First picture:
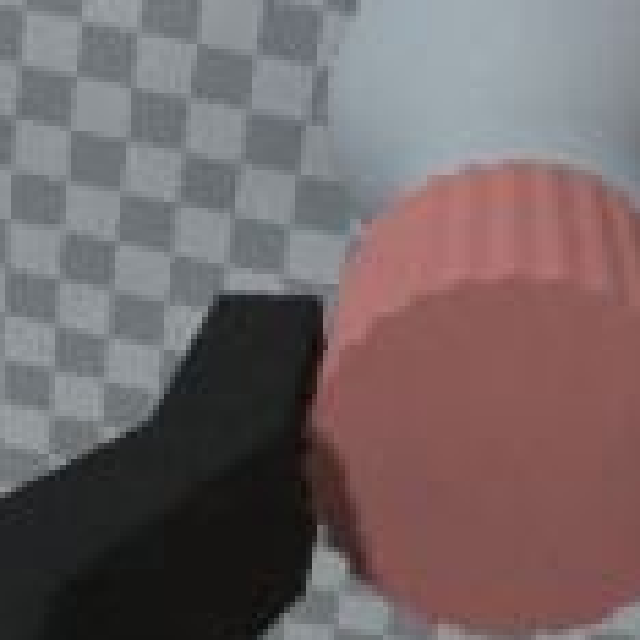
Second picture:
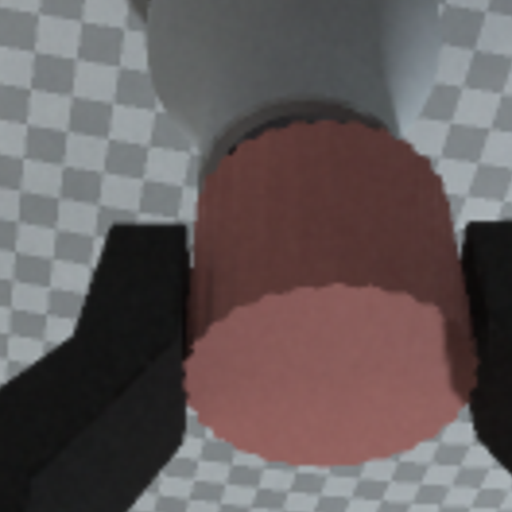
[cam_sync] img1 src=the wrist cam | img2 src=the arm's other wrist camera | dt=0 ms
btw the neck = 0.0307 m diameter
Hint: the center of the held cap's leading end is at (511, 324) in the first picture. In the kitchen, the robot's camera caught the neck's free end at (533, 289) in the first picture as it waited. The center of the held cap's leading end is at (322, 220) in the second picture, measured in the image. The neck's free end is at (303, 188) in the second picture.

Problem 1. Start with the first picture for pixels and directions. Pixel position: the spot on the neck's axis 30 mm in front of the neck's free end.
(537, 455)
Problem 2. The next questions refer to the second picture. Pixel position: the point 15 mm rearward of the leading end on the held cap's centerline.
(326, 299)
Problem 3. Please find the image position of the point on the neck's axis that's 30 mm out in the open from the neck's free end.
(313, 328)
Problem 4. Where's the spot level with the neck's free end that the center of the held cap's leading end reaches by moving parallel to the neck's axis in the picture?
(319, 189)
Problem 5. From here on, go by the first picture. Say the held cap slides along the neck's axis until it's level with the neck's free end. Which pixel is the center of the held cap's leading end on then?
(511, 288)
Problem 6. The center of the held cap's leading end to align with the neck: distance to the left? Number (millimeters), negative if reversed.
-2.3
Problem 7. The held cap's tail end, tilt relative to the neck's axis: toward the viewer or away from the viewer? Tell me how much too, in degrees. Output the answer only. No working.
Toward, 6°
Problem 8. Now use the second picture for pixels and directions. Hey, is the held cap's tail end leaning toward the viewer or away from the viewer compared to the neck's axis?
Away
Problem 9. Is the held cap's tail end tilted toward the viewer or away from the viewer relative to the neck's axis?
Away
